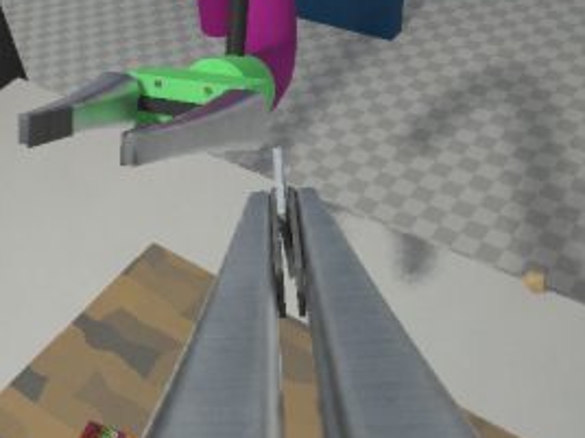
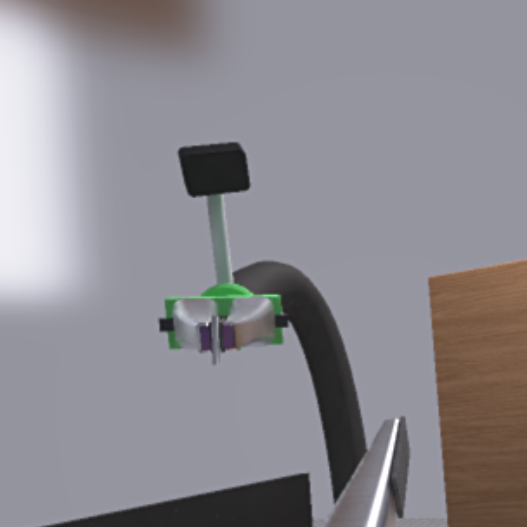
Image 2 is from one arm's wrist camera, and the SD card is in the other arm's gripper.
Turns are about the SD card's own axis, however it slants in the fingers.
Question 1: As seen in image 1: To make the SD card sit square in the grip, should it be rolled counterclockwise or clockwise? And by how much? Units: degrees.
Clockwise, 4.0 degrees
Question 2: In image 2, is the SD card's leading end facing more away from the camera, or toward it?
Toward
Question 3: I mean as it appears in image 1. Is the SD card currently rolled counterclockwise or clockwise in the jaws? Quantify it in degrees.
Counterclockwise, 4.0 degrees
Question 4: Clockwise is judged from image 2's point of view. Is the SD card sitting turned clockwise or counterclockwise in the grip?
Clockwise
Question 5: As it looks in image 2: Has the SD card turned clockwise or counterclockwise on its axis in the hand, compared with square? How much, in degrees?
Clockwise, 4.0 degrees
